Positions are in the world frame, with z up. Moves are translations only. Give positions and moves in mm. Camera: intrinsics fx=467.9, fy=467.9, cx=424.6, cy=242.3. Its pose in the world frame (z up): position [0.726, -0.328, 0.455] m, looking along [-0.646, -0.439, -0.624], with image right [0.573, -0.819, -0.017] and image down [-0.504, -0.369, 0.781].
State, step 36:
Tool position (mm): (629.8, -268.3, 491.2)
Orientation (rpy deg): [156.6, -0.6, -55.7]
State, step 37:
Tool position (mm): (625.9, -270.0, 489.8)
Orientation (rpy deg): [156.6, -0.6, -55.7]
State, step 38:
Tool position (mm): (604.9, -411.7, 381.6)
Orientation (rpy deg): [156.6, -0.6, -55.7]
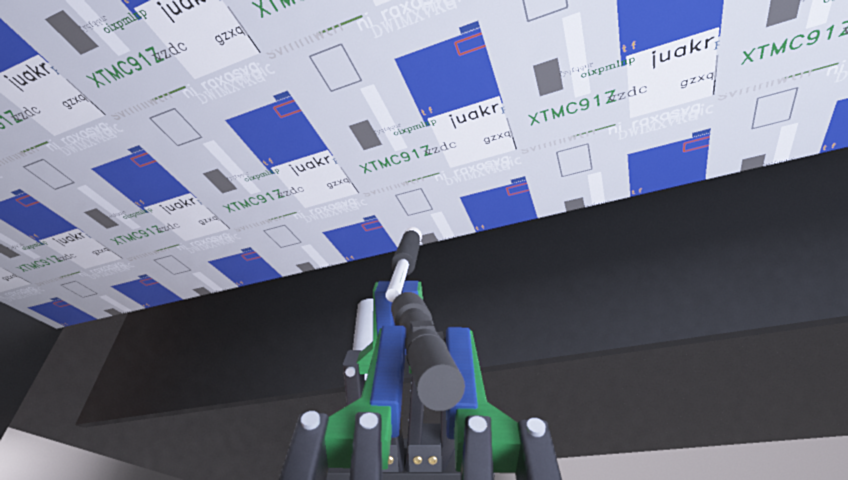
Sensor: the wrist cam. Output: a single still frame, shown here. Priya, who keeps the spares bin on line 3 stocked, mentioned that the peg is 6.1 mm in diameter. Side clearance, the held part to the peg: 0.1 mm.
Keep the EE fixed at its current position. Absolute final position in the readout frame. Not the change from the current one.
(604.9, -411.7, 381.6)
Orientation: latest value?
[156.6, -0.6, -55.7]
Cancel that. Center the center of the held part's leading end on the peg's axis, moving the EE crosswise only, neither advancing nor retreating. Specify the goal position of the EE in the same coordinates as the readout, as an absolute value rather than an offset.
(603.6, -404.1, 378.6)
